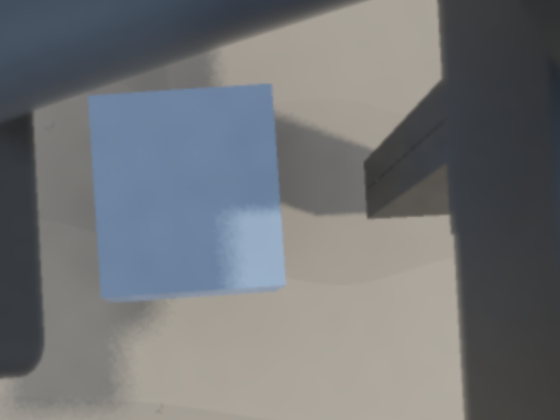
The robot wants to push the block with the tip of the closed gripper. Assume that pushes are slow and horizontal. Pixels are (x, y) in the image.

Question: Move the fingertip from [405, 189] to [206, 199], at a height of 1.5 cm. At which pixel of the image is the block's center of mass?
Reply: [187, 199]

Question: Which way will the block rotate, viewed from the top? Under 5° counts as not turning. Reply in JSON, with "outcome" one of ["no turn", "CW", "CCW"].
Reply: {"outcome": "no turn"}
